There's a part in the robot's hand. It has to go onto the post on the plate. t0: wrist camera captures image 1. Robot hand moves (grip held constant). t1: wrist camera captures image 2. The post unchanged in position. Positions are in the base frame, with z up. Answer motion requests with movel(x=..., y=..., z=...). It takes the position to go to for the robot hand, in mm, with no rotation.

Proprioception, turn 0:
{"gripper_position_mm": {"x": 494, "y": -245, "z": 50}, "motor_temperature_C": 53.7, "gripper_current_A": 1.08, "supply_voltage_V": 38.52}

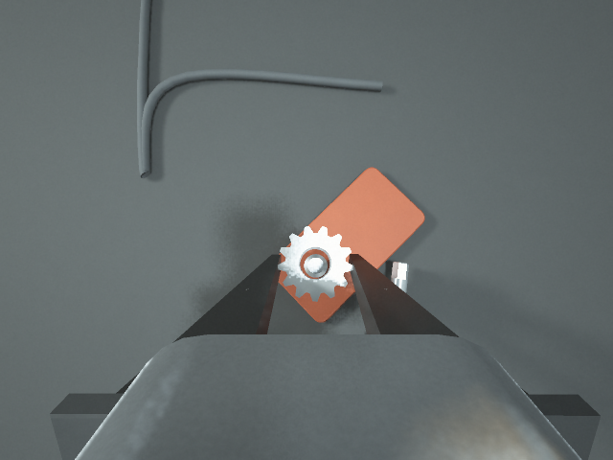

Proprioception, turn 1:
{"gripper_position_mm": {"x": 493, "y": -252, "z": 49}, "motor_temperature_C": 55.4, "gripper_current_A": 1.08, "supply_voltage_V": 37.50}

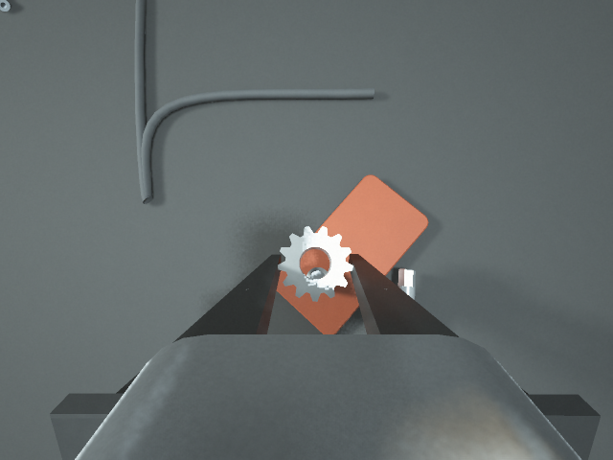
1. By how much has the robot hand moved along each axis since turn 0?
{"x": -1, "y": -7, "z": -1}

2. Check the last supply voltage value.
37.50 V

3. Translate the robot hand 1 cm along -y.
movel(x=493, y=-262, z=49)
